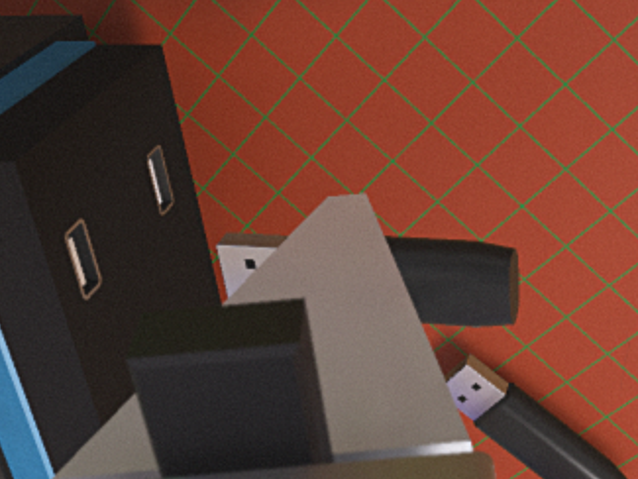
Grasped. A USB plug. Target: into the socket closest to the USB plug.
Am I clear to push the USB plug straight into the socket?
Yes. It's lined up and straight, so slide it straight in.
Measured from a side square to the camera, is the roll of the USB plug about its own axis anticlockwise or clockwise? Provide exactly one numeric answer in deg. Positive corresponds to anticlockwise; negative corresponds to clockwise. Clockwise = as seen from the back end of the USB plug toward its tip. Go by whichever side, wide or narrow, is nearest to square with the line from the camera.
33.7
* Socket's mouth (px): (83, 259)
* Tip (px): (227, 268)
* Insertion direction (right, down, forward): [-0.96, -0.06, 0.26]
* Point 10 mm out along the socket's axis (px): (134, 262)
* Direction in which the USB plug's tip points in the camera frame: [-0.96, -0.06, 0.26]
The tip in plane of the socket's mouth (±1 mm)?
No
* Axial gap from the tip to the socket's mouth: 27.7 mm
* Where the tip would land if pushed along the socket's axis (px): (83, 259)
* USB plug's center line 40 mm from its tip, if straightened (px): (456, 282)
